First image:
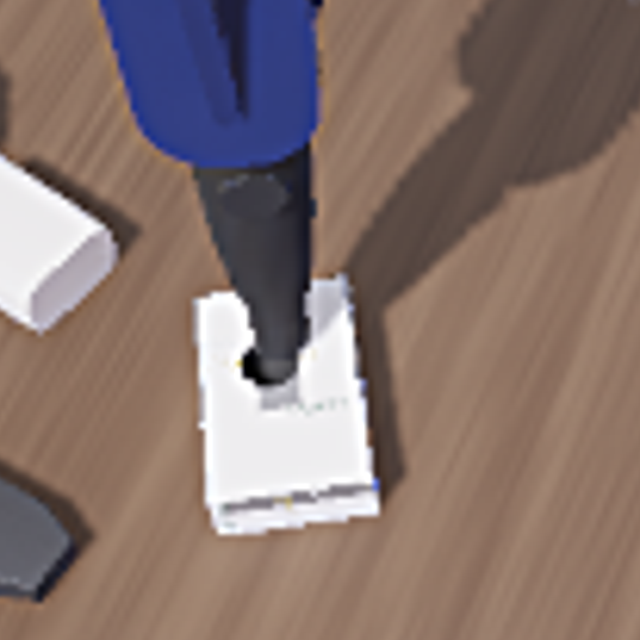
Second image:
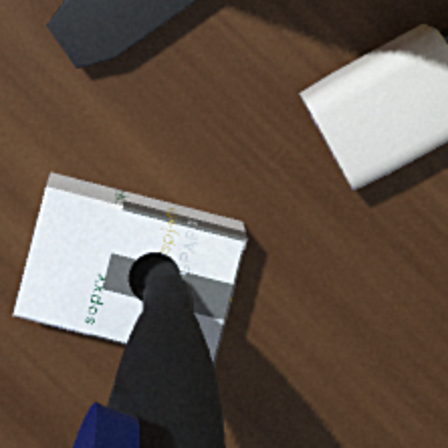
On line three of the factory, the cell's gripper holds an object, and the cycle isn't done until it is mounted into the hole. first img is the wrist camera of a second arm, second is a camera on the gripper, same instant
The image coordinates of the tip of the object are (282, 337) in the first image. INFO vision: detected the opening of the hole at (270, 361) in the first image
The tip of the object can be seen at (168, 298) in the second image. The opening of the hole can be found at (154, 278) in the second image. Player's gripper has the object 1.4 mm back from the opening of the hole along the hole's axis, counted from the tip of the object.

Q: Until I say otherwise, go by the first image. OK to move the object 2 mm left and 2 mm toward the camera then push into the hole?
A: Yes. It's already straight, so go ahead.
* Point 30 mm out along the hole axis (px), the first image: (235, 216)
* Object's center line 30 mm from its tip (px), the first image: (257, 194)
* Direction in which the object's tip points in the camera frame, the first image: [-0.03, 0.41, 0.91]
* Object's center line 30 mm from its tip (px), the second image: (165, 400)
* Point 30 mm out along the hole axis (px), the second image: (158, 369)
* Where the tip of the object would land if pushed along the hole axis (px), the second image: (168, 294)
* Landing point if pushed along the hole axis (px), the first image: (283, 343)

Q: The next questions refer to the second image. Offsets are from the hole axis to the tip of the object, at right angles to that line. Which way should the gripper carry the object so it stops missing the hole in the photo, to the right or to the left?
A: It should carry it to the left.

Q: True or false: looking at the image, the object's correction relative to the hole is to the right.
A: False
